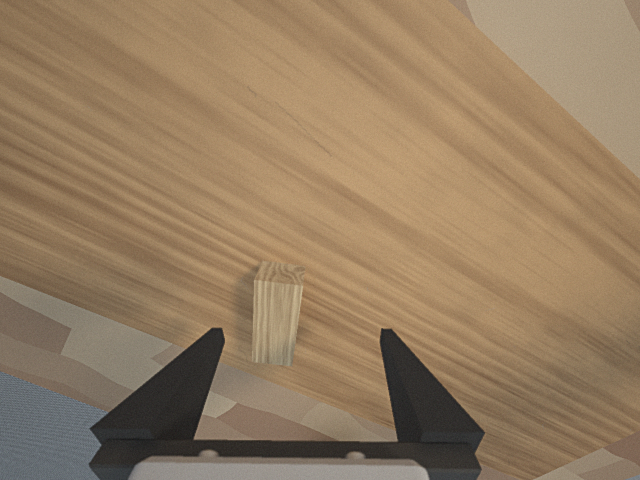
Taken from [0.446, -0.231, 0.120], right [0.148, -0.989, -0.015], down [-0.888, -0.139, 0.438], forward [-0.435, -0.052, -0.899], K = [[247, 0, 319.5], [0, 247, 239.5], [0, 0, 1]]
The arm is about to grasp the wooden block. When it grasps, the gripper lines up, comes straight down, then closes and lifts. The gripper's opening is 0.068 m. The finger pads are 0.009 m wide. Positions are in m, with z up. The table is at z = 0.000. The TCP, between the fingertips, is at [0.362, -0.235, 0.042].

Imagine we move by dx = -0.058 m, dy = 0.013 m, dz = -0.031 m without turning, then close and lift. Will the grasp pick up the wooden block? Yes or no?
No

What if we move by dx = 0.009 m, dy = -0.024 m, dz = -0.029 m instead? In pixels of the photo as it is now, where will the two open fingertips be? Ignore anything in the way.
[288, 284] and [418, 284]
